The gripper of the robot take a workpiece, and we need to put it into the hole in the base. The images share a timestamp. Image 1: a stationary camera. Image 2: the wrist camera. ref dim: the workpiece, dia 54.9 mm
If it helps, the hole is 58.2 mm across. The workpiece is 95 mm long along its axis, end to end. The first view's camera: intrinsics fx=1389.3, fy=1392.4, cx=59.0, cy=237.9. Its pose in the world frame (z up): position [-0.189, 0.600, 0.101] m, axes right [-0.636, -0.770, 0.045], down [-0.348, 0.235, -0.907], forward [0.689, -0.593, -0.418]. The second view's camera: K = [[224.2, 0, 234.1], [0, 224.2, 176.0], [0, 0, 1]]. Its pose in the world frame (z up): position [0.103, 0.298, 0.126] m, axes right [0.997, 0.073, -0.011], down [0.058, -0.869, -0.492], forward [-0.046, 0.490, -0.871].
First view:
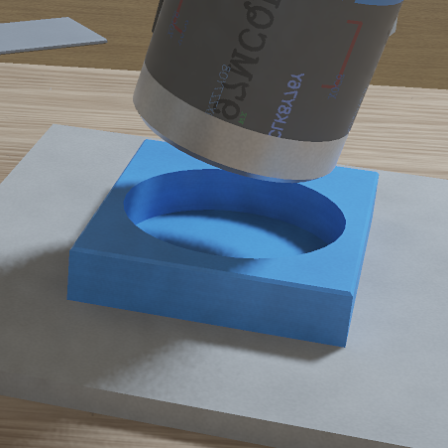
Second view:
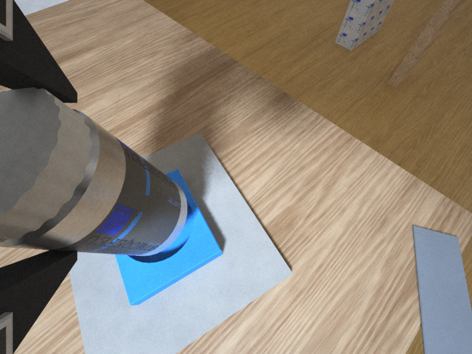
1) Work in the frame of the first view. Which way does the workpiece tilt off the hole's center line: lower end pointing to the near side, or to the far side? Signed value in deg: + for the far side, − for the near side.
1

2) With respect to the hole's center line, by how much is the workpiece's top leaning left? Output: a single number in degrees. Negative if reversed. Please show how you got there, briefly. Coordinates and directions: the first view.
Lower end at (231, 134)
30 mm back along its center line: (271, 27)
If it were straight, that would be at (243, 21)
The difference has a component of 28.5 px right
At about 4.05 px/mm, that's 28.5 / 4.05 = 7.0 mm
Its top leans asin(7.0 / 30) = 13° that way, so its lower end points left
Answer: -13

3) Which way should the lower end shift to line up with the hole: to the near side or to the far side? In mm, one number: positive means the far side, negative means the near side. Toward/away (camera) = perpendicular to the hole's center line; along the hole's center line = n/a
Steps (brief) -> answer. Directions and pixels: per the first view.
The first view: lower end at (231, 134), hole at (233, 210)
The second view: lower end at (151, 214), hole at (156, 223)
Let g be the gap along the axis, d the offset away from the first view's camera, and s the offset to the right in the first view
s ≈ -2.5 mm
In the first view it looks 19.4 mm out along the axis: 0.92 g + 0.39 d = 19.4
In the second view it looks 6.6 mm out along the axis: 0.44 g - 0.88 d + 0.18 s = 6.6
Solving: g = 20.2 mm, d = 2.1 mm
Answer: -2.1
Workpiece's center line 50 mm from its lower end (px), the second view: (96, 193)
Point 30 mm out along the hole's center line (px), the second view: (141, 209)
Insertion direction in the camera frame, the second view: [0.01, 0.49, 0.87]
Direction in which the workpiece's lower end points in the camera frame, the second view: [0.20, 0.36, 0.91]
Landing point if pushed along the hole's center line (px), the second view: (160, 223)
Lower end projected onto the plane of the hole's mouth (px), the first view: (224, 206)
